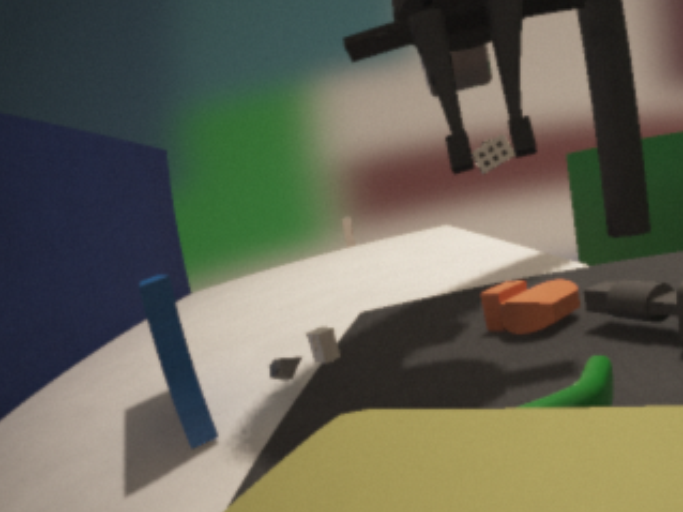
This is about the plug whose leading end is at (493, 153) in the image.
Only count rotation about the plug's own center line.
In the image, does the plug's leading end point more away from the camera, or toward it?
Toward
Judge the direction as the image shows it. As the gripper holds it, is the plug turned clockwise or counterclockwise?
Counterclockwise
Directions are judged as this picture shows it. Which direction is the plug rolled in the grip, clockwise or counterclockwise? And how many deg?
17 deg counterclockwise
